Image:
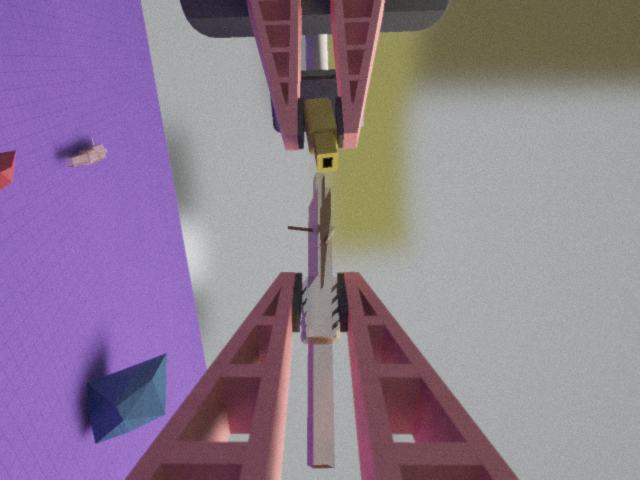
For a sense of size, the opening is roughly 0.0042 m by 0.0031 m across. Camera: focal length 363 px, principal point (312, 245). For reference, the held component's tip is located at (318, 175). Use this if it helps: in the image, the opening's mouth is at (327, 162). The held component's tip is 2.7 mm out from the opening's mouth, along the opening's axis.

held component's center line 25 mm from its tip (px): (319, 252)
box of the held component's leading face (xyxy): [313, 171, 324, 180]
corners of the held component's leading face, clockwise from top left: (316, 171), (324, 172), (321, 180), (313, 178)
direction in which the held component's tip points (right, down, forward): [0.00, -0.91, 0.42]
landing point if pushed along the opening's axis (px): (317, 169)
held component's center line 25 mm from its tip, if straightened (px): (331, 246)
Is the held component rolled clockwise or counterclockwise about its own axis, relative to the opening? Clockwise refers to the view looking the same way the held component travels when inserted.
clockwise
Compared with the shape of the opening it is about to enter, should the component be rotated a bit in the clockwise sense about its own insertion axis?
No
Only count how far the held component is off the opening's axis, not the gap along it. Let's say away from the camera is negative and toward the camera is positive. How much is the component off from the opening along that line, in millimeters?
-2.0 mm
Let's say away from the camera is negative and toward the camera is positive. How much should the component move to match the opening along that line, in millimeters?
+2.0 mm
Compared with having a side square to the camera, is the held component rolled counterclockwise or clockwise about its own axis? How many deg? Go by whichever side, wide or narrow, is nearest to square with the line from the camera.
15° clockwise
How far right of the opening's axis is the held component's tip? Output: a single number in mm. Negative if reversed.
-3.3
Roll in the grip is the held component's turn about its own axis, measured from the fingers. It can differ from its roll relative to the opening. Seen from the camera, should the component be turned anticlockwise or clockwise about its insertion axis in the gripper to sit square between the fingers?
Anticlockwise
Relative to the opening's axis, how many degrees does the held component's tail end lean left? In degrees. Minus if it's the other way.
8
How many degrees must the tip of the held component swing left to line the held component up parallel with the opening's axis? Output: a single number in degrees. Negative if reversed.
8
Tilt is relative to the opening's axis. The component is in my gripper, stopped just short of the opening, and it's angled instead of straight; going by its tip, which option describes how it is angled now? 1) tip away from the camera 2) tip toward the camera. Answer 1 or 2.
2
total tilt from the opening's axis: 10°
